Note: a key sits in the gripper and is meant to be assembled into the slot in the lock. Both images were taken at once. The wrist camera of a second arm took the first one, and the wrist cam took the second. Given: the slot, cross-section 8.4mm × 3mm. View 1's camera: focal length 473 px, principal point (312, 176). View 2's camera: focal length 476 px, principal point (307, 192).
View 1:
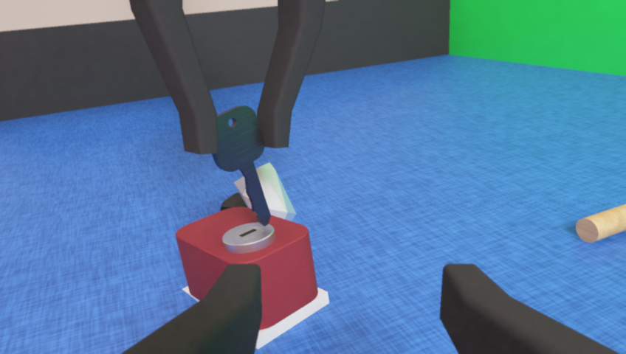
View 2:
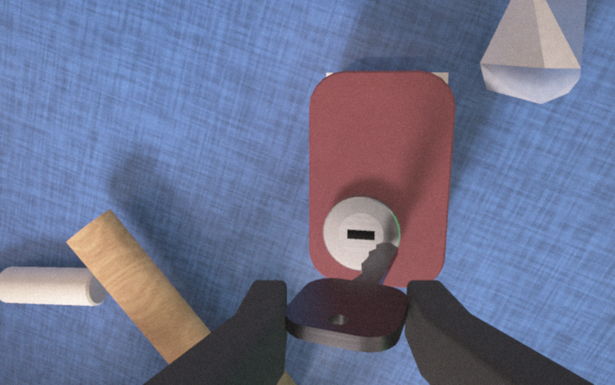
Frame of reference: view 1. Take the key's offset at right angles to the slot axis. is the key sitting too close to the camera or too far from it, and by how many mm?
too far from the camera, 2 mm
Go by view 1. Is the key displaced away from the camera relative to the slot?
Yes
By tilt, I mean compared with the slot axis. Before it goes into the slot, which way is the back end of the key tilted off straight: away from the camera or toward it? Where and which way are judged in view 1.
The back end is tilted 5° toward the camera.
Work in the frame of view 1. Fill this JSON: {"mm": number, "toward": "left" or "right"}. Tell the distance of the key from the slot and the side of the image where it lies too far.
{"mm": 8, "toward": "right"}
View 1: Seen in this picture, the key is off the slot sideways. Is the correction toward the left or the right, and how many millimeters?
Toward the left, 8 mm
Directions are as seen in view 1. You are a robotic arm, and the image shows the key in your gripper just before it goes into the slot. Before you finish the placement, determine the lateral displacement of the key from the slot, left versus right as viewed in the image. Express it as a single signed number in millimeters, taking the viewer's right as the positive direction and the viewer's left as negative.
+8 mm
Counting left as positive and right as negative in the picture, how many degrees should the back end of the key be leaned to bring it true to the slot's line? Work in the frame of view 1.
-7°
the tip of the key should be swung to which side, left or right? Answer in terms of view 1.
left
